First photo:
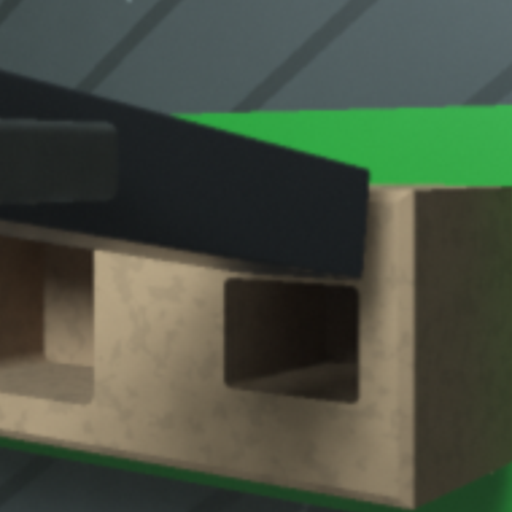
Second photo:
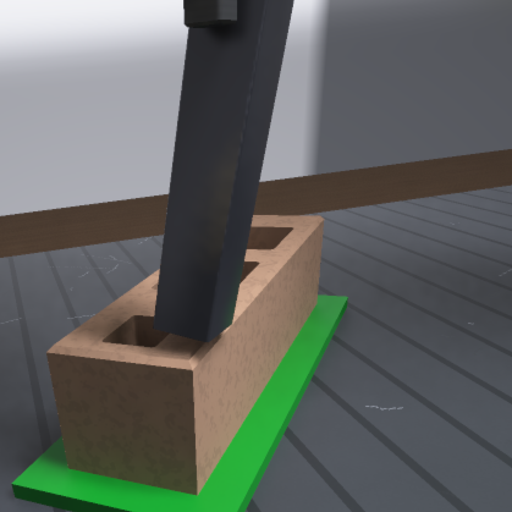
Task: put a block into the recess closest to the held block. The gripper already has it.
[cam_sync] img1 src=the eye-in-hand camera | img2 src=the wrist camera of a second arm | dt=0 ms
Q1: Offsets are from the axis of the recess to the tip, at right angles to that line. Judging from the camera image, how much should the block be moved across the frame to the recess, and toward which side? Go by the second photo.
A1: 12.9 mm toward the left
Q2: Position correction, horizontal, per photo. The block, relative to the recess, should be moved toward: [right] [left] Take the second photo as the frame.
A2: Left
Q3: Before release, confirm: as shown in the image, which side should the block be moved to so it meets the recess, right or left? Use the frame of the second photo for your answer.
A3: Left
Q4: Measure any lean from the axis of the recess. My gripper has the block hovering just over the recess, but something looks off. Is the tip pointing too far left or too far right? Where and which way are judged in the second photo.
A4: Too far left.
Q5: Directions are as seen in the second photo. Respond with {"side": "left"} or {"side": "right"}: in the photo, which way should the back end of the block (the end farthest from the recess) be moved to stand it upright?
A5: {"side": "left"}
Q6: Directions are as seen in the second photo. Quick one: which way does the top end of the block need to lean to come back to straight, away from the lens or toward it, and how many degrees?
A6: Toward the lens, 3°
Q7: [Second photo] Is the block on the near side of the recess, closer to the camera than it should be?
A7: Yes
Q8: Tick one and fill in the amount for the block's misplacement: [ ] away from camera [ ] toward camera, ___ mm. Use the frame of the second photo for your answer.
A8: Toward camera, 10.3 mm
